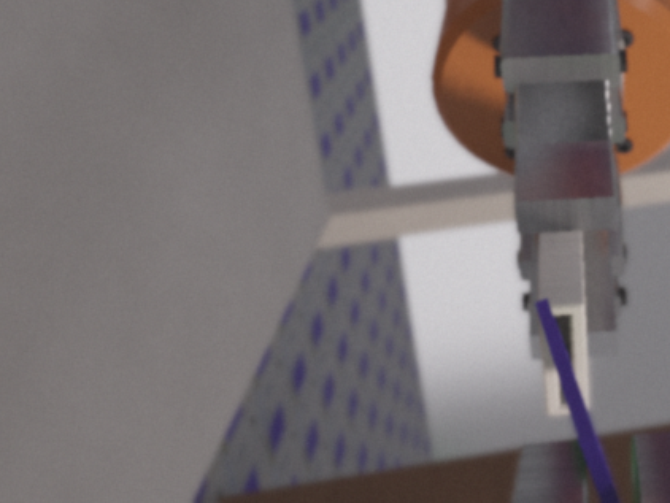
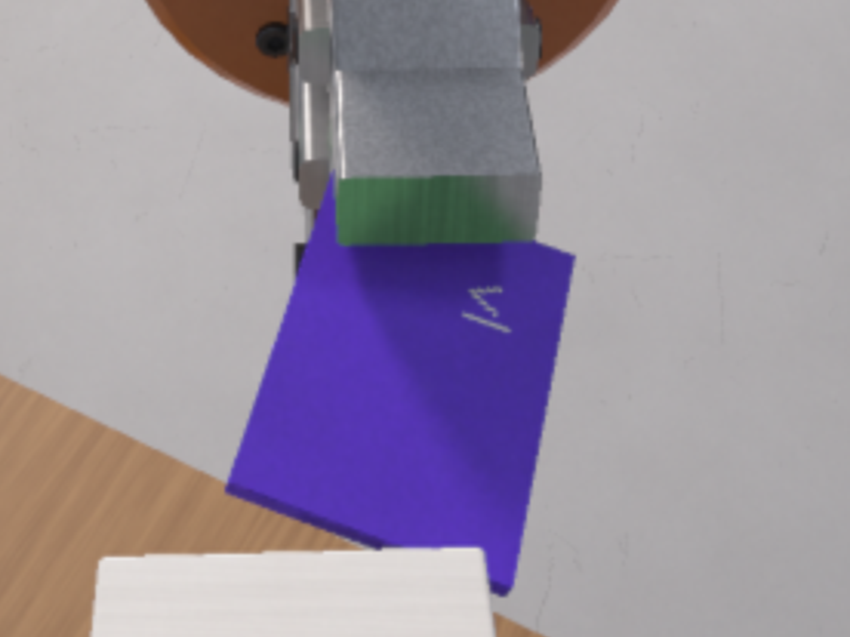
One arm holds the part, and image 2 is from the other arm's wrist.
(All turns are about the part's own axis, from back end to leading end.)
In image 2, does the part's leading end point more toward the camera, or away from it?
Toward
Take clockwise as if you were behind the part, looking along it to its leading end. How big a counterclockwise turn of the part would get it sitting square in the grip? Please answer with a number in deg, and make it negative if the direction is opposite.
-14
